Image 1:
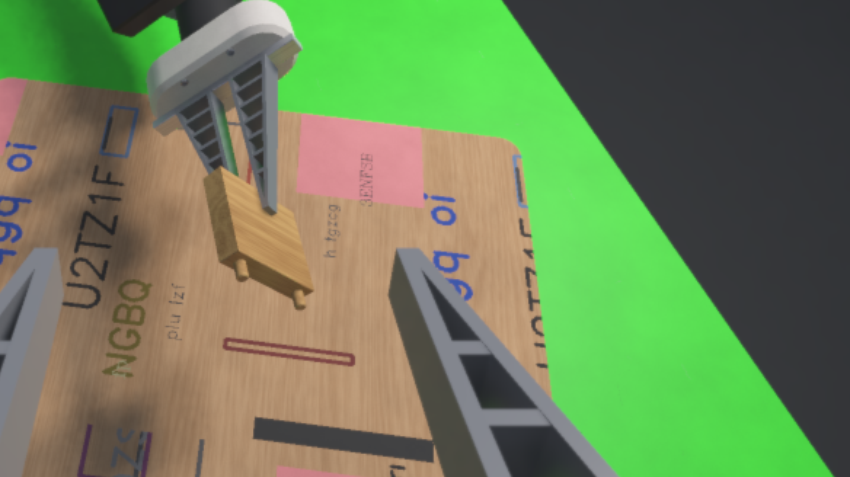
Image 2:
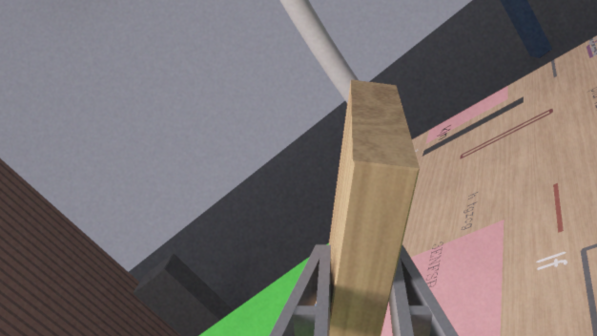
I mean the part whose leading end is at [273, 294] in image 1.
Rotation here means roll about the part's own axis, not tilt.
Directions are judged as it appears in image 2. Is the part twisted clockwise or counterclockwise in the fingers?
clockwise
